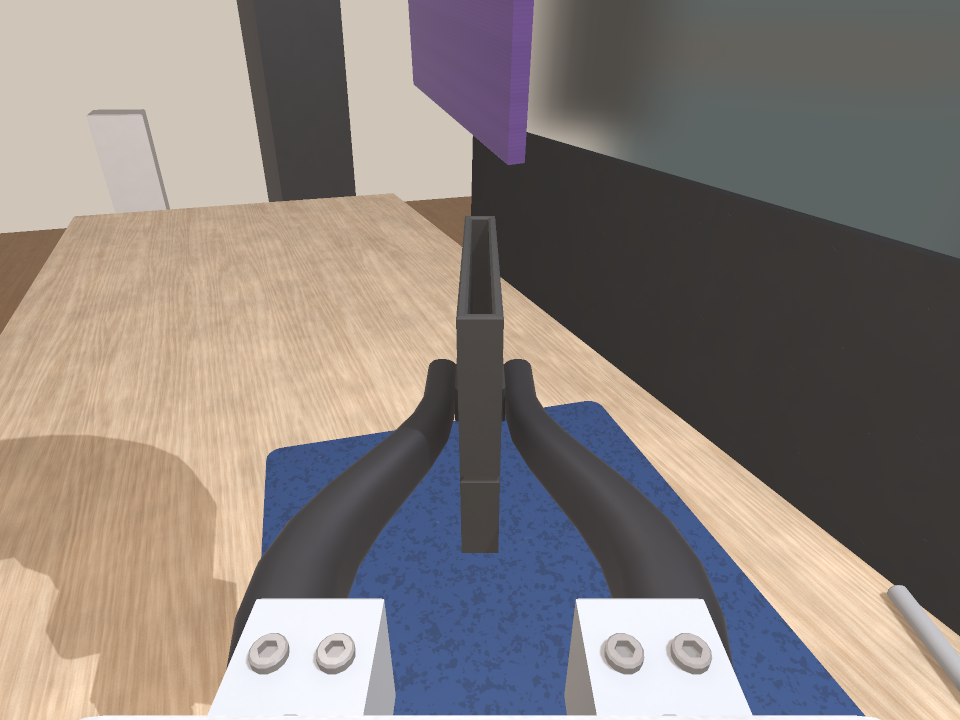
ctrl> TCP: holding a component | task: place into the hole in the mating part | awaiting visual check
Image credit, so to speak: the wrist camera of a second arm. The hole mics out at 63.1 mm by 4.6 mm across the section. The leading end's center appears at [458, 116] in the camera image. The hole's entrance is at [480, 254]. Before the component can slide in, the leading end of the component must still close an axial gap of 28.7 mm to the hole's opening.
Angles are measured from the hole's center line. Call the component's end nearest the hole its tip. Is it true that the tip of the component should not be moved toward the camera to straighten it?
No

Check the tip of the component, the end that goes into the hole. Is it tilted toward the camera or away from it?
Away from it

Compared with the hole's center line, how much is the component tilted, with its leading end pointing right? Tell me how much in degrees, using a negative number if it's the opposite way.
0

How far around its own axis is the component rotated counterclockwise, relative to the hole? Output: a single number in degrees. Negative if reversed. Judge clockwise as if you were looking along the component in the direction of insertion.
+21

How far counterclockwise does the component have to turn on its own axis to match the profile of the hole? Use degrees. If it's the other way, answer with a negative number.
-21

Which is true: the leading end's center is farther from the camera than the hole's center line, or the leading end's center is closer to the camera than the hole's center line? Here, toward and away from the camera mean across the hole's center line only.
farther

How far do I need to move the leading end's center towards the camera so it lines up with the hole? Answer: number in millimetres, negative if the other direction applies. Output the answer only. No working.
+6

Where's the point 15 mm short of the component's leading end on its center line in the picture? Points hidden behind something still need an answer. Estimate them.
[457, 36]

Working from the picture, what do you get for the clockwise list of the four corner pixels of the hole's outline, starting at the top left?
[471, 217], [488, 217], [492, 312], [467, 312]

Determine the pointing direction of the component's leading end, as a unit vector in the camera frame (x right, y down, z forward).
[-0.01, 0.78, 0.63]

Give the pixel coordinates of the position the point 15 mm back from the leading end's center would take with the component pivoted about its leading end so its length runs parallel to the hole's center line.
[457, 35]

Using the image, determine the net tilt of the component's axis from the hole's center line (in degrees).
9 deg
